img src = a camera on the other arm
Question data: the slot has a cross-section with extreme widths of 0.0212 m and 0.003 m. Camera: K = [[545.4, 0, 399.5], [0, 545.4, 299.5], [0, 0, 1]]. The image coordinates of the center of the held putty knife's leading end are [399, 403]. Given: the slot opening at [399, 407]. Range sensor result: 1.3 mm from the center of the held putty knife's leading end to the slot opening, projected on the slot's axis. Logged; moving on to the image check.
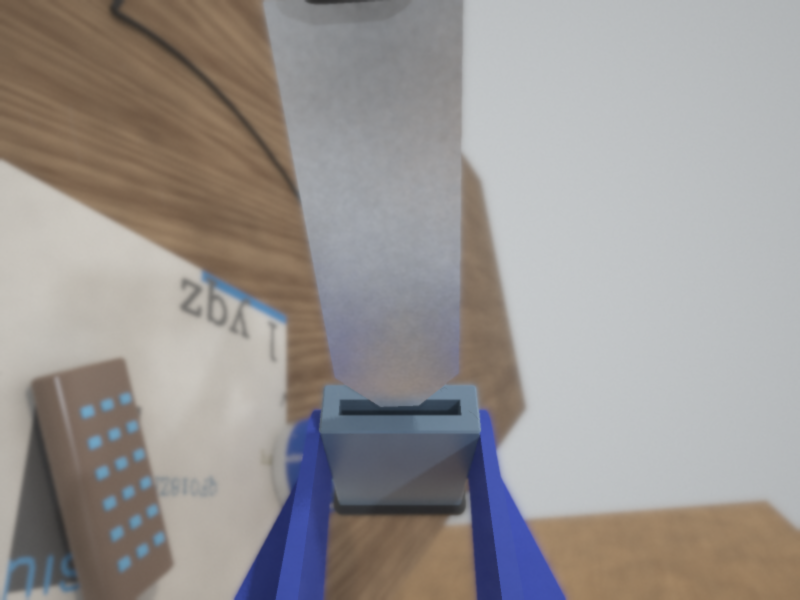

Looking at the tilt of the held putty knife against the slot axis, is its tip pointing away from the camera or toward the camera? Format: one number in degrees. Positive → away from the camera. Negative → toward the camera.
-14

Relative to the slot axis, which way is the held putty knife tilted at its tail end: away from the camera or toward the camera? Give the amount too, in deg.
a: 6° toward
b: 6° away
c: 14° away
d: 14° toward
c

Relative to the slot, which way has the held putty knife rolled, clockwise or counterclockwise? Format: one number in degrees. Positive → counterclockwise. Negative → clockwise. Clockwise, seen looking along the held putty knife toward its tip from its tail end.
0

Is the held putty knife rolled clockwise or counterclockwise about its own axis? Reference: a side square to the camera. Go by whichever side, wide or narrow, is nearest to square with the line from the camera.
Clockwise

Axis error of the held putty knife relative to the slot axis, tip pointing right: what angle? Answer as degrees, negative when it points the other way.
+3

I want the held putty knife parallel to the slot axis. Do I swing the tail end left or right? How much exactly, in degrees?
Right, 3°
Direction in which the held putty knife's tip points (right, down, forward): [0.06, 0.78, 0.62]
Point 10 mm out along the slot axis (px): [399, 378]
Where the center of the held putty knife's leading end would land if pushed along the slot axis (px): [399, 407]
